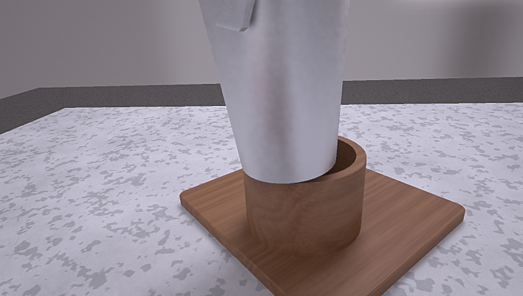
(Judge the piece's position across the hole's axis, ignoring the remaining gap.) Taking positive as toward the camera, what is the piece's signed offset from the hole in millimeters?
+15.3 mm

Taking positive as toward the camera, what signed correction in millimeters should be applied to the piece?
-15.3 mm

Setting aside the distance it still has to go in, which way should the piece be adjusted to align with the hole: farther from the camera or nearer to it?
Farther

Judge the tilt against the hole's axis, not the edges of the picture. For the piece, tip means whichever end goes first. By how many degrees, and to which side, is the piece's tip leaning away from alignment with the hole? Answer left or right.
3 degrees, right

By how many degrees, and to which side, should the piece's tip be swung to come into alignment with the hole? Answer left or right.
3 degrees, left

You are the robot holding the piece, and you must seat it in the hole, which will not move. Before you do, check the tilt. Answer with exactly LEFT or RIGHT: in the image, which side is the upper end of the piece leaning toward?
LEFT

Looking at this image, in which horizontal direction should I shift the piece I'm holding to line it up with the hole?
To the right.
